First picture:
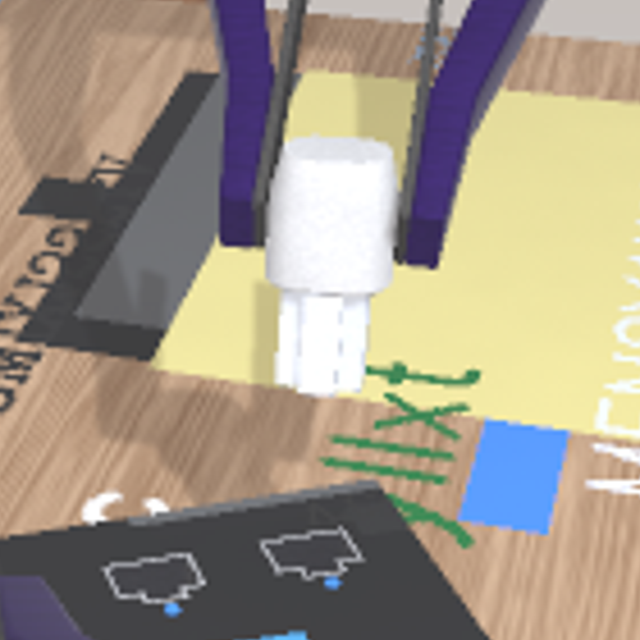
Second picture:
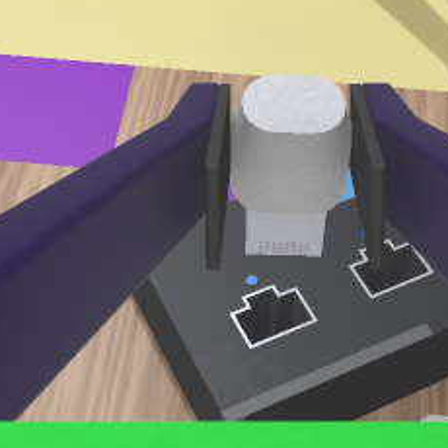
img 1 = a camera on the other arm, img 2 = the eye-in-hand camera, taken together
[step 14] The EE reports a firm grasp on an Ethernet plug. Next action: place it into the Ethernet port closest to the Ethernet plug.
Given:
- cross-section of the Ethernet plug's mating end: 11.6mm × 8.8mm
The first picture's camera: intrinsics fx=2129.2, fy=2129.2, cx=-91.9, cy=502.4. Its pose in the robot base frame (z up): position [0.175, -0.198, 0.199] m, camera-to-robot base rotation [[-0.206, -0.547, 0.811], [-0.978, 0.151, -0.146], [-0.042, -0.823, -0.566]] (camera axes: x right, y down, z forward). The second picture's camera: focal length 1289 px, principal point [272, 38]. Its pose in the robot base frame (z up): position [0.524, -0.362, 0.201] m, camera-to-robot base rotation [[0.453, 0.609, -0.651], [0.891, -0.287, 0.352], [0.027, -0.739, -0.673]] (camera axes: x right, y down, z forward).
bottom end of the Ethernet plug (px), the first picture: [320, 379]
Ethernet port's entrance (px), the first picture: [310, 550]
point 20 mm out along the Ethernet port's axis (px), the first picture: [320, 433]
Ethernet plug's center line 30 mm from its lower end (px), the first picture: [335, 173]
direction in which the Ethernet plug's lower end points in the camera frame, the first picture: [0.03, 0.88, 0.48]
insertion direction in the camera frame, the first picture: [0.04, 0.82, 0.57]
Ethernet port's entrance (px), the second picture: [273, 317]
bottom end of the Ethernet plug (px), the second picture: [283, 237]
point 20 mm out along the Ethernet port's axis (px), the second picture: [277, 243]
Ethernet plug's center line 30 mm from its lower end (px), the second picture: [292, 118]
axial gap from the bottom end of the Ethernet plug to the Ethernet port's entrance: 26.4 mm
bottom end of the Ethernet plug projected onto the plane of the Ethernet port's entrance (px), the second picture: [278, 336]
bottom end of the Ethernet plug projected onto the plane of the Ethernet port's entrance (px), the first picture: [308, 534]
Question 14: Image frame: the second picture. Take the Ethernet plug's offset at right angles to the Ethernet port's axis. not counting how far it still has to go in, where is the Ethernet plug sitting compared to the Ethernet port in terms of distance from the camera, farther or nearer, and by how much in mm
nearer, 3.9 mm
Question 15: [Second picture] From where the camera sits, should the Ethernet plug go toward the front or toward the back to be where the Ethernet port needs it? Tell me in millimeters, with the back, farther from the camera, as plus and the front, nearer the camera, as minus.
+3.9 mm
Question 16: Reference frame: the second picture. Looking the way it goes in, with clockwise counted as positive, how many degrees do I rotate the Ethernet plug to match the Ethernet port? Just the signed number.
-27
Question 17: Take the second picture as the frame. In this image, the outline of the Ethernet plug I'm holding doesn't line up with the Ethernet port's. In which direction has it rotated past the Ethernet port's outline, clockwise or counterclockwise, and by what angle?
Clockwise, 27°.
